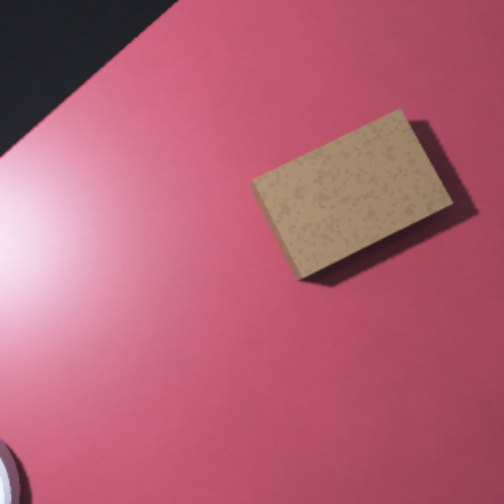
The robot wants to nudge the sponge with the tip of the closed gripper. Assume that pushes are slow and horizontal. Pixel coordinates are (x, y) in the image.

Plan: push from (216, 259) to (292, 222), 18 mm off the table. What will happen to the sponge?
It slides along with almost no turn.

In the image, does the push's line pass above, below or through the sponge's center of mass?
Through it
